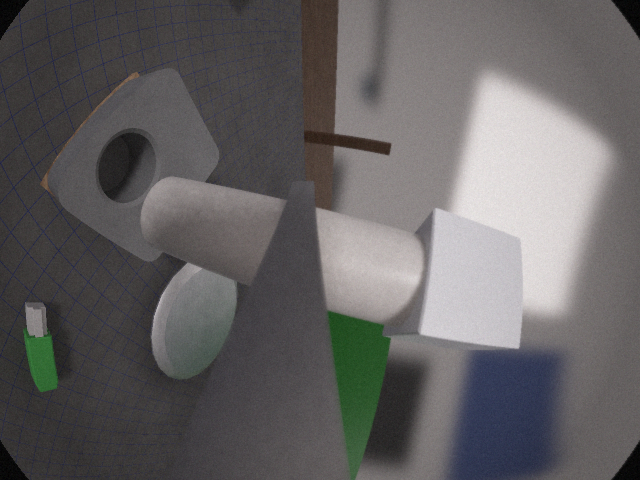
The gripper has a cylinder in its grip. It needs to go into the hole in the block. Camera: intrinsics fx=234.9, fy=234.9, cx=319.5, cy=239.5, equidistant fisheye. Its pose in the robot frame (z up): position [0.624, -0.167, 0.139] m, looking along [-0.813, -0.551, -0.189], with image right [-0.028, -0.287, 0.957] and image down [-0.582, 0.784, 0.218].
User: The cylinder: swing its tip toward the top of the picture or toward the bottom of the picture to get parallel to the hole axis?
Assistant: Up
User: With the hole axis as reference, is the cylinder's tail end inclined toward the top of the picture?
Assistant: Yes
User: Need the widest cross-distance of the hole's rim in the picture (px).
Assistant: 72 px
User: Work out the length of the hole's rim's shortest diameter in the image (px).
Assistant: 56 px
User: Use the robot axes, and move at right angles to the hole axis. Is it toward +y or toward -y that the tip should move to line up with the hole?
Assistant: -y
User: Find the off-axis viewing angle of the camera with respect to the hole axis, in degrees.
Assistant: 28 degrees
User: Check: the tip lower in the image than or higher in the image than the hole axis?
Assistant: Lower
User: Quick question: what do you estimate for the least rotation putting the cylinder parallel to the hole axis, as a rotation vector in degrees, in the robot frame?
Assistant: [-6, 4, 0]
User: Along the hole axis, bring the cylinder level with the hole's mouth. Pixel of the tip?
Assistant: [129, 197]
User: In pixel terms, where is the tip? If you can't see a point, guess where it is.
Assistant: [164, 212]
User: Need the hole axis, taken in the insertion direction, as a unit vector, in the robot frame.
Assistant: [0.02, -0.09, -1.00]
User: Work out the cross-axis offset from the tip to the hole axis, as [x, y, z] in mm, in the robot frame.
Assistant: [10.2, -7.6, 0.9]
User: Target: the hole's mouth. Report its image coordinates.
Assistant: [130, 168]
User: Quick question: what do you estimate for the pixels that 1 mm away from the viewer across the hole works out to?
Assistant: 1.8
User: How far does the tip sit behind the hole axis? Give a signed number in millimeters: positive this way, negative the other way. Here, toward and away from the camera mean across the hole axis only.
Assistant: 4.8
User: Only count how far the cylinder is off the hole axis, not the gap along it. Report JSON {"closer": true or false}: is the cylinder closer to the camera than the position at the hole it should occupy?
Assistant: {"closer": false}
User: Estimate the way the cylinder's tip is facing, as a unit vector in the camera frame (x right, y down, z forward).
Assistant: [-0.96, -0.26, 0.11]
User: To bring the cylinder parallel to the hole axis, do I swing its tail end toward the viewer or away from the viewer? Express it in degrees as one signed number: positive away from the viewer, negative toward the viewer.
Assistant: -6
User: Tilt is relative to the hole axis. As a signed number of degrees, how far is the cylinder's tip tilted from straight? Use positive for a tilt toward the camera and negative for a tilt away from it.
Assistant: +6°
